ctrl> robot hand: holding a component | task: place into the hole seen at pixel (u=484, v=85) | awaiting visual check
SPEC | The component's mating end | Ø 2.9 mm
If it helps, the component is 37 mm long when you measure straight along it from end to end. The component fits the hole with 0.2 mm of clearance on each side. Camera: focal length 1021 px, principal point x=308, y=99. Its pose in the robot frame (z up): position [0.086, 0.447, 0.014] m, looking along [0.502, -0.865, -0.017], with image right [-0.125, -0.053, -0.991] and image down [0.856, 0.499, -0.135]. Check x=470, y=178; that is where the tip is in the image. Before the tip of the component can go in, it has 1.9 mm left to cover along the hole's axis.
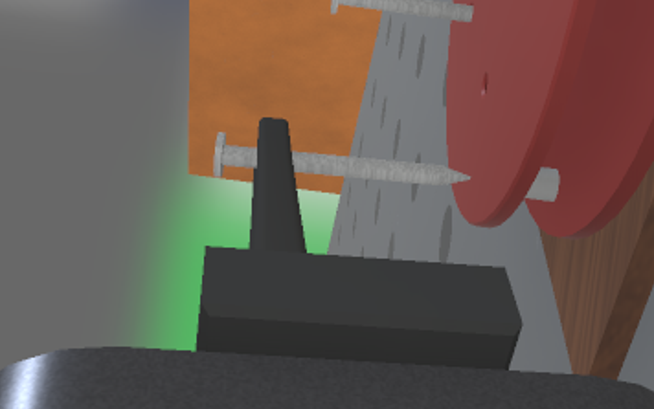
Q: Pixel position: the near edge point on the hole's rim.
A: x=486, y=85
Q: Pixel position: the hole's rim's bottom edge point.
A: x=483, y=96
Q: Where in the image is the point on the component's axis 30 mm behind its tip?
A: x=263, y=158
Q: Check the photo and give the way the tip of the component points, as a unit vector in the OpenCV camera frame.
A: [1.00, 0.09, 0.00]
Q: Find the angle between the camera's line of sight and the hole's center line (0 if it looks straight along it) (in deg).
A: 79°
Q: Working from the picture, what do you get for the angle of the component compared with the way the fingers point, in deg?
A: 95°
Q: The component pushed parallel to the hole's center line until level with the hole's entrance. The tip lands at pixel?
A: x=483, y=179
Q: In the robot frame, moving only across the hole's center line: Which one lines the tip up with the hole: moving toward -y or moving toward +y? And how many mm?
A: -y, 15 mm
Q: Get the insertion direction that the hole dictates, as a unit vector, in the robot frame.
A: [0.00, 0.00, -1.00]
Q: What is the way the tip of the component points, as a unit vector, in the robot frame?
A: [-0.05, 0.00, -1.00]
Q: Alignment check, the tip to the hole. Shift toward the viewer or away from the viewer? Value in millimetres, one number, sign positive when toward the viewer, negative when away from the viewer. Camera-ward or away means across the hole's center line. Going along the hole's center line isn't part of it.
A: -9
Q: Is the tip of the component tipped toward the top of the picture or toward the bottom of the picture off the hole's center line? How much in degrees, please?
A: up, 2°
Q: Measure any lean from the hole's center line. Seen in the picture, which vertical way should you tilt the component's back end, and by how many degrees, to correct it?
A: Up, 2°
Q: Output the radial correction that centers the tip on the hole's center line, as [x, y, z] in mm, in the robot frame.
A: [-7.4, -15.0, 0.0]
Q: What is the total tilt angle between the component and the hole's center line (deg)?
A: 3°
